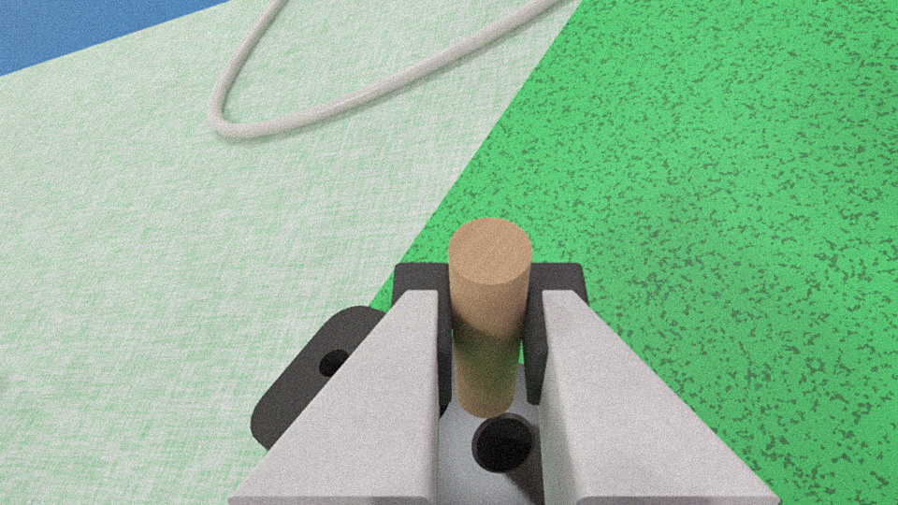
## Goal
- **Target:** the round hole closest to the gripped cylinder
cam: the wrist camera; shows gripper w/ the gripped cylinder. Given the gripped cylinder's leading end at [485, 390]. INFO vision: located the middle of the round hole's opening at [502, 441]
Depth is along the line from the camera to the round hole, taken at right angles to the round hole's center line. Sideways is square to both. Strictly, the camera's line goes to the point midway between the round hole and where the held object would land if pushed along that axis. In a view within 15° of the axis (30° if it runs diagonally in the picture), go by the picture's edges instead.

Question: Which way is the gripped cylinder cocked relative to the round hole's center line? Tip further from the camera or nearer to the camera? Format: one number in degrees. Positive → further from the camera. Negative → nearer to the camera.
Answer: 15
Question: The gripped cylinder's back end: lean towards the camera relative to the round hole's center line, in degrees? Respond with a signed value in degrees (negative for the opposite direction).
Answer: 15
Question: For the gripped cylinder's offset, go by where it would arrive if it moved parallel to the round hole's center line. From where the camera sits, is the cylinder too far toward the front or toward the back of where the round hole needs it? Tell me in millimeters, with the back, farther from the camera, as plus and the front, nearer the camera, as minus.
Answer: +4.9 mm
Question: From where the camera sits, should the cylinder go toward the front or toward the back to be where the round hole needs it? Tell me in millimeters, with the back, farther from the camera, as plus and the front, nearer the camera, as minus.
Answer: -4.9 mm
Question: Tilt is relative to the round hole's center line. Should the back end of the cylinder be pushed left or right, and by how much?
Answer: Left, 12°
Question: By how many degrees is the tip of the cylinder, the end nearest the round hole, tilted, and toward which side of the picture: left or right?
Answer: 12° to the left
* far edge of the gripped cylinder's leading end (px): [474, 365]
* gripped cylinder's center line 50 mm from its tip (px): [489, 253]
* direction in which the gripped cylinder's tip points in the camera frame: [0.02, 0.59, 0.81]
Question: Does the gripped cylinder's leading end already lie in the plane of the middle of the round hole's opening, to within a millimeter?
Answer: no
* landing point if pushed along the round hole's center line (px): [501, 421]
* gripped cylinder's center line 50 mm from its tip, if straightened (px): [400, 225]
